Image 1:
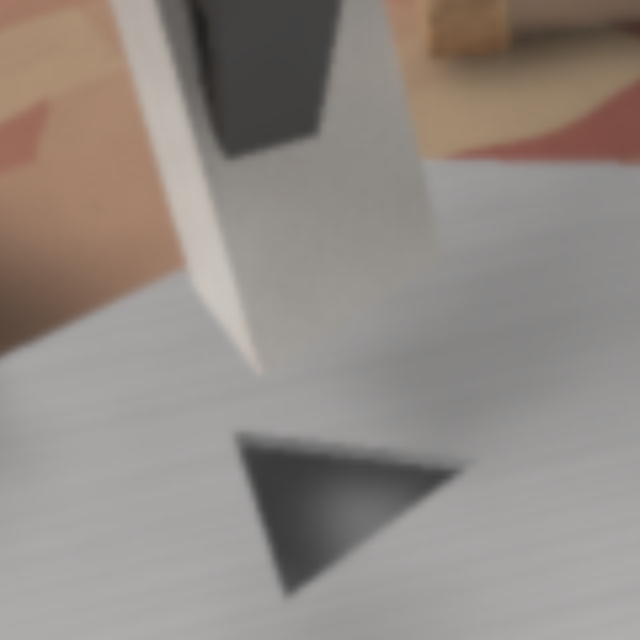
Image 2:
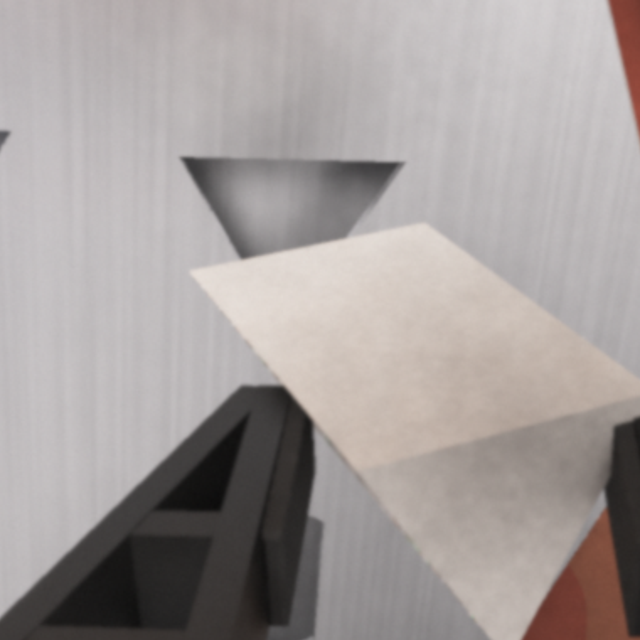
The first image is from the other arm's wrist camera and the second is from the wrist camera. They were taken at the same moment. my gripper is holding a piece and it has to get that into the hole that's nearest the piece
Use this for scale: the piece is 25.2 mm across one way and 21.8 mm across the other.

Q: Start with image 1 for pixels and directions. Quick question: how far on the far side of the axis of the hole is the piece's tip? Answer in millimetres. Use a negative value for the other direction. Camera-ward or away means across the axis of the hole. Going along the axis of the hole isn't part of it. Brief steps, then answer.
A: Image 1: tip at (300, 306), hole at (332, 494)
Image 2: tip at (314, 312), hole at (289, 220)
Let g be the gap along the axis, d the offset away from image 1's camera, and s the offset to the right in image 1
s ≈ 0.0 mm
In image 1 it looks 17.9 mm out along the axis: 0.74 g + 0.67 d = 17.9
In image 2 it looks 0.0 mm across the axis (right is positive): 0.92 d - 0.4 s = 0.0
Solving: g = 24.2 mm, d = 0.0 mm
Answer: 0.0
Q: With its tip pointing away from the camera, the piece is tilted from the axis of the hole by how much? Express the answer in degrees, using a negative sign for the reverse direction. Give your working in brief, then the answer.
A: If it were straight, the piece would be seen about 52° from end-on
It's seen about 67° from end-on
Its back end leans 67 - 52 = 15° away from the camera, so its tip points towards the camera
Answer: -15
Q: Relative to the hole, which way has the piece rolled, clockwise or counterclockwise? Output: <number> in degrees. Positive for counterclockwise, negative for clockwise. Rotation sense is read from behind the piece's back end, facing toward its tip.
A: +6
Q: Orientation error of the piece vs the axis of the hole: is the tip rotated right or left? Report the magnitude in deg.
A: right, 5°
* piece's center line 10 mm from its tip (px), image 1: (273, 208)
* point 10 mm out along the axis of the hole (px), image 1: (319, 419)
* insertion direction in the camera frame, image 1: [0.01, 0.72, 0.70]
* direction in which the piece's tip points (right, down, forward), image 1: [0.15, 0.85, 0.51]
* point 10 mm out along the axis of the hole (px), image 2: (299, 255)
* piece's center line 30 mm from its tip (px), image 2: (451, 451)
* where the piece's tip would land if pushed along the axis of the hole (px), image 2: (289, 220)
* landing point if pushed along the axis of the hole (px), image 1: (332, 494)
